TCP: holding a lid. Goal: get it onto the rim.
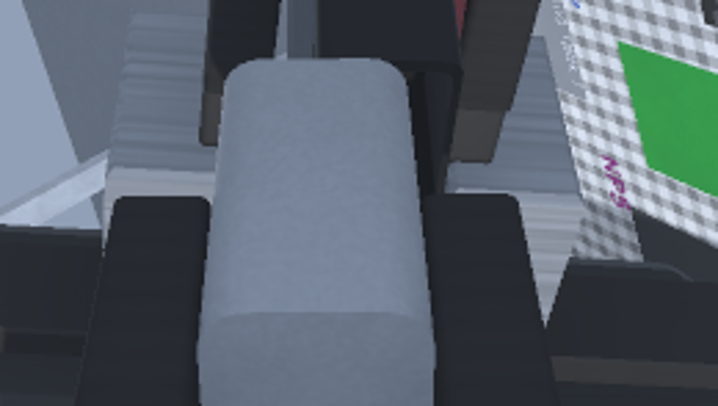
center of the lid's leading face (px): (316, 185)
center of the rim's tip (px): (384, 140)
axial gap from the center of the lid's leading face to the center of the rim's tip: 5.3 mm
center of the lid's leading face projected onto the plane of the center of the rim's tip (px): (316, 137)
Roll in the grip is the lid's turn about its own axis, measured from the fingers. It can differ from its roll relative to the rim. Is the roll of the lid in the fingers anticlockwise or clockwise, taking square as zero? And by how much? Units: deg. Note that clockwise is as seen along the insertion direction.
0 degrees
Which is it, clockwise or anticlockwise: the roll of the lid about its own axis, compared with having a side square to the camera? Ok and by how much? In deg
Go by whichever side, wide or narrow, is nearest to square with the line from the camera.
0 degrees
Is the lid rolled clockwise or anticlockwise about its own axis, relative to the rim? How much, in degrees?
1 degree anticlockwise
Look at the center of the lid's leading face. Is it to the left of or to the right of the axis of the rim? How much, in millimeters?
7.0 mm left
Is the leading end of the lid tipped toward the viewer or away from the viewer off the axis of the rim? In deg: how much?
18 degrees away
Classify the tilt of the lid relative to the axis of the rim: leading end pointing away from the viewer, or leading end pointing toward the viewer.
away
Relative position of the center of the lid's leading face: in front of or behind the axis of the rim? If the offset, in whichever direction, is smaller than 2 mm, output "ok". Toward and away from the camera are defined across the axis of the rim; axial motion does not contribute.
ok
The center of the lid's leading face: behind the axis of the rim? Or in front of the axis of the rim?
in front
